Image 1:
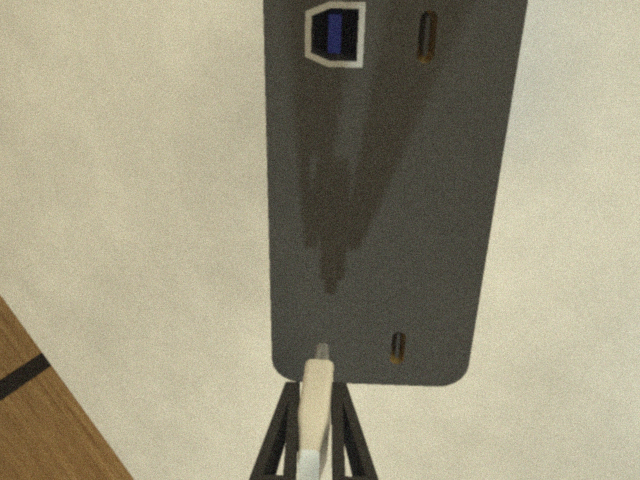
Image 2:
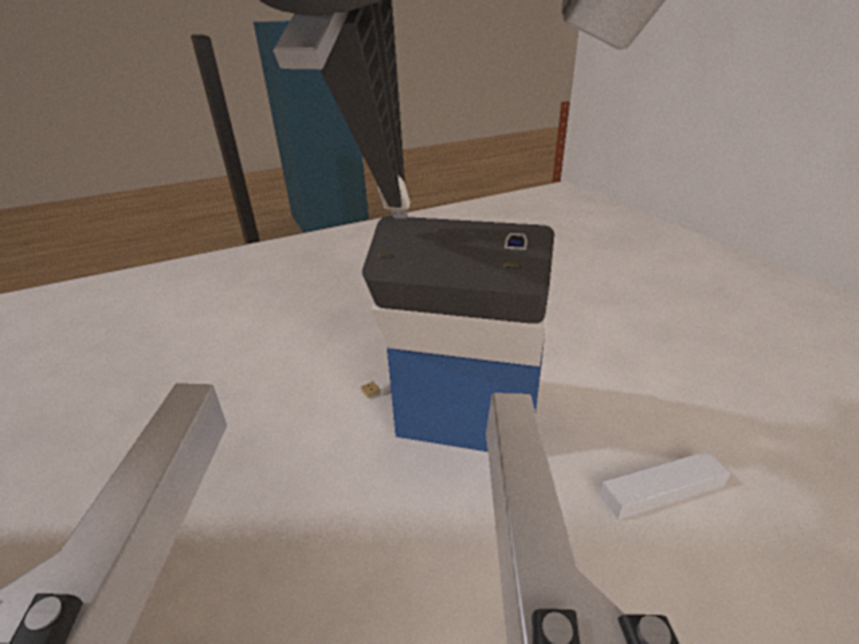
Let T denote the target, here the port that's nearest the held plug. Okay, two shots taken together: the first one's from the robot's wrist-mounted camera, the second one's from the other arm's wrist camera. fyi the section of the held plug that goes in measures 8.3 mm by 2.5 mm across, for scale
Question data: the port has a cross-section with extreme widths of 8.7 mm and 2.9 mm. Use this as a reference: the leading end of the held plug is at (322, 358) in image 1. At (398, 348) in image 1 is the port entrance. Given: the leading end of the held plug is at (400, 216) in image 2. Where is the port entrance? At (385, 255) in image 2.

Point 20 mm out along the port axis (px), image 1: (406, 413)
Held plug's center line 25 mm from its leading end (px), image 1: (309, 461)
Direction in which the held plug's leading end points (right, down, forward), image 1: [0.09, -0.52, 0.85]
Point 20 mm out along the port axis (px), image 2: (376, 230)
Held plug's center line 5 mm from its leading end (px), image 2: (398, 209)
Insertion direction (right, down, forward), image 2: [0.13, 0.50, 0.85]
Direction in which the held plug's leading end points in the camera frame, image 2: [0.18, 0.56, 0.81]
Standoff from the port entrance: 12.8 mm
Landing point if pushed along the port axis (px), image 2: (405, 232)
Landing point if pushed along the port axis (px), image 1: (324, 320)
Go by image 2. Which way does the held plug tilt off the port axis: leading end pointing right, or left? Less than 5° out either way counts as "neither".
neither
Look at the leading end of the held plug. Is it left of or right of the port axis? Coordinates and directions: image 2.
Right
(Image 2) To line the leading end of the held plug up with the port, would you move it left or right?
Left
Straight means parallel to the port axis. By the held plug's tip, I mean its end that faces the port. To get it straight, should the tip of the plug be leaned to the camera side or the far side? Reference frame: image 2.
Lean it 4° to the far side.
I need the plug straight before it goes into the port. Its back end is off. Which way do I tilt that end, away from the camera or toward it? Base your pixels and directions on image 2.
Toward the camera.
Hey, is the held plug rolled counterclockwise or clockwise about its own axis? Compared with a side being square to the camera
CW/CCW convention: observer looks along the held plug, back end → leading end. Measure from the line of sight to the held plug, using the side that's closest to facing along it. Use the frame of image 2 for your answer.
Clockwise
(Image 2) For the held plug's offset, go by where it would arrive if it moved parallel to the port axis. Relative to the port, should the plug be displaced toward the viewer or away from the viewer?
Toward the viewer
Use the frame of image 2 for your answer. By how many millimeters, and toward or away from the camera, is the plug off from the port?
11.6 mm away from the camera.
